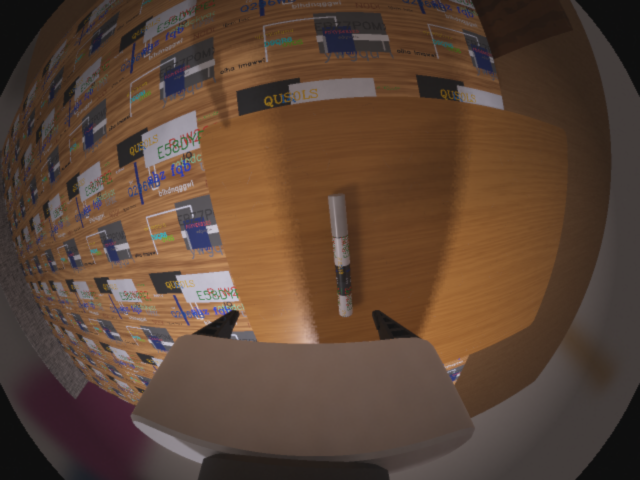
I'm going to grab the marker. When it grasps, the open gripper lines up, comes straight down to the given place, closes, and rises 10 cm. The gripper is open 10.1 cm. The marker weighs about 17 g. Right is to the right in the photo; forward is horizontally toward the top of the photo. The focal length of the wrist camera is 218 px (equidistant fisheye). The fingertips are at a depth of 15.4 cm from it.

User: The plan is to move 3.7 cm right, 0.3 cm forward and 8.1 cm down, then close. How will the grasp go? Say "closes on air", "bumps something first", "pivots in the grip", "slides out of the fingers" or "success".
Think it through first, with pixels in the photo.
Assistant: Open fingertips: (295, 263) and (388, 262)
Their height above the table: 0.7 cm
Way in: clear.
The fingers overlap it by 0.9 cm from their tips.
Width at the pads: 1.5 cm
Once gripped, the pads press on it about 5° from head-on.
Weight: about 17 g
Center of mass: (342, 261), 0.3 cm horizontally from the middle of where it's gripped
The pads can hold that.
Answer: success

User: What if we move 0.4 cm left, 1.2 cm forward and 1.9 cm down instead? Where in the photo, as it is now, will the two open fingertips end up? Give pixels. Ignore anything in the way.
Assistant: (238, 286) and (363, 287)

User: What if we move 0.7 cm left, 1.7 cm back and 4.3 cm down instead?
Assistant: (248, 298) and (352, 298)

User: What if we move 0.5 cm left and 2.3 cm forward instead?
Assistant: (227, 286) and (369, 286)

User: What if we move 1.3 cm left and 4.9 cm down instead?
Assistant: (242, 280) and (347, 280)
